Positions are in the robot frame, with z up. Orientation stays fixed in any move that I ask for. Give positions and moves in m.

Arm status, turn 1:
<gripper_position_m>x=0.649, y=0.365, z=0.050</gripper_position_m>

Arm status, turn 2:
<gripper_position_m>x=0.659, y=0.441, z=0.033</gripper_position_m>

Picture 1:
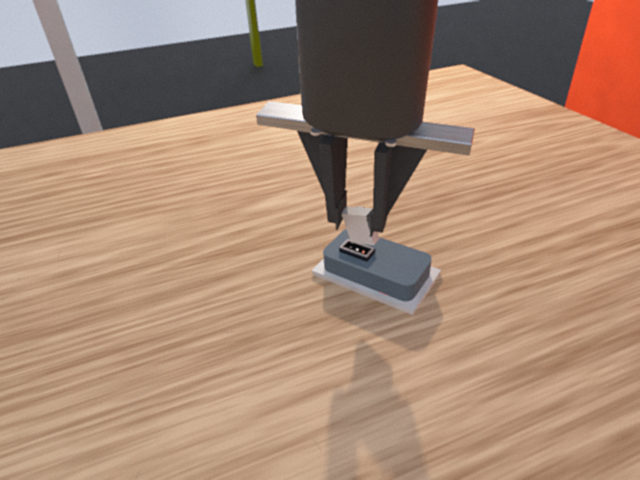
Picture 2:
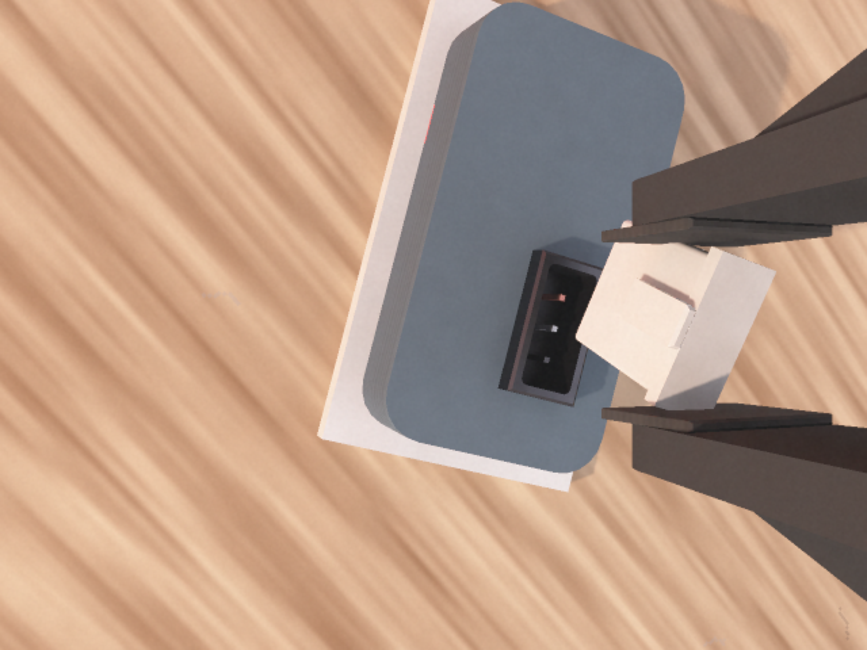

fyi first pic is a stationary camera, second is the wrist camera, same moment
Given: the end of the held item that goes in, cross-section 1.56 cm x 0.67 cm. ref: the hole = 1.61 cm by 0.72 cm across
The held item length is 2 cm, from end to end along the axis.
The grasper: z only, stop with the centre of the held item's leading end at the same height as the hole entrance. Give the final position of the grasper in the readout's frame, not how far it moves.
x=0.659, y=0.441, z=0.024
